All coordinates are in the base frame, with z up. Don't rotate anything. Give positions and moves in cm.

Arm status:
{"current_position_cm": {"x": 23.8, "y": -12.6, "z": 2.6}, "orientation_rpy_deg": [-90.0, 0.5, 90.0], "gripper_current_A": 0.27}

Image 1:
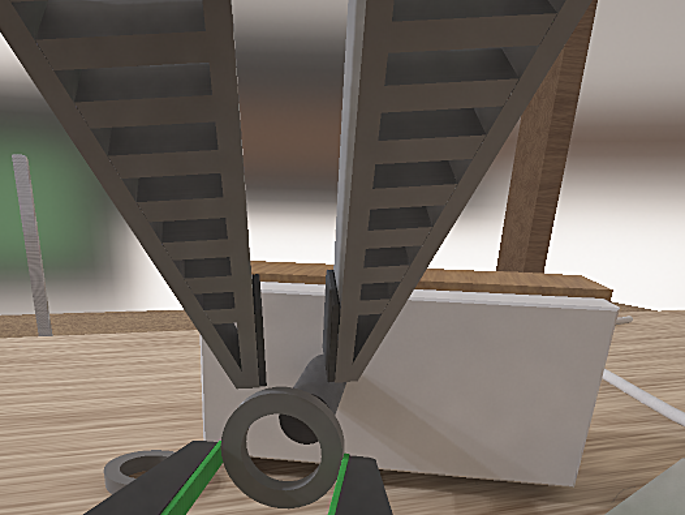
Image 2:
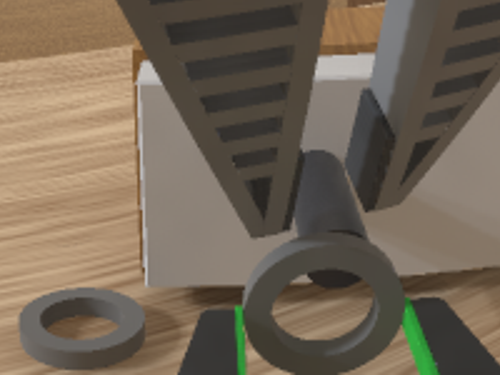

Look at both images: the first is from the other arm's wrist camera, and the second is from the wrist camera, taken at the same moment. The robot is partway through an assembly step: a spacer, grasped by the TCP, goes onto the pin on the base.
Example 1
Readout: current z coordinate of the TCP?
2.6 cm
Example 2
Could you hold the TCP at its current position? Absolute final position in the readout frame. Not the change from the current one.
{"x": 23.8, "y": -12.6, "z": 2.6}
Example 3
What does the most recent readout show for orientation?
[-90.0, 0.5, 90.0]
